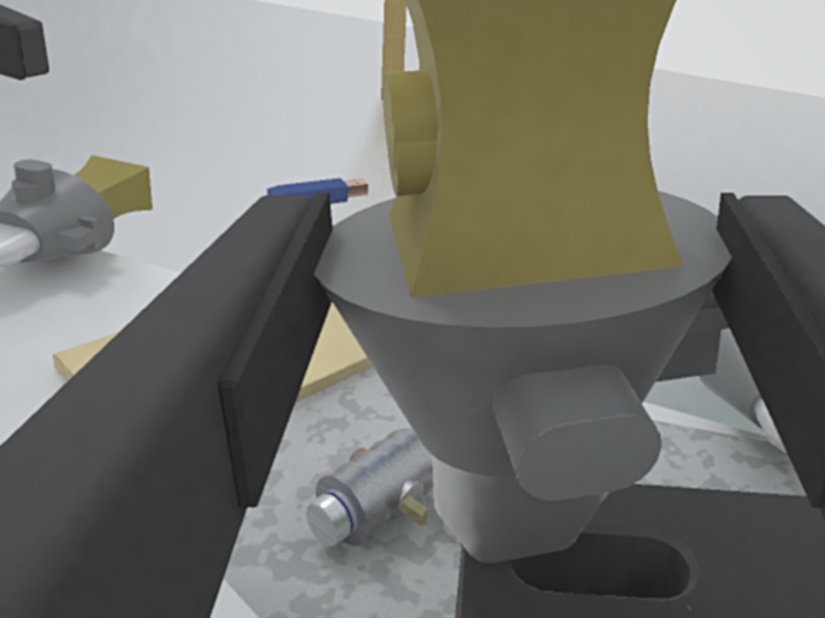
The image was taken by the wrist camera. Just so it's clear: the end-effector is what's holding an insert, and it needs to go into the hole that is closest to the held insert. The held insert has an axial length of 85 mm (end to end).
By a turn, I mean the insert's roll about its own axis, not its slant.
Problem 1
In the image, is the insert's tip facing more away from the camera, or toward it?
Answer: away
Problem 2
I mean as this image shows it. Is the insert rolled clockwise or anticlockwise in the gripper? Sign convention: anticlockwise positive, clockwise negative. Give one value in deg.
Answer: 13
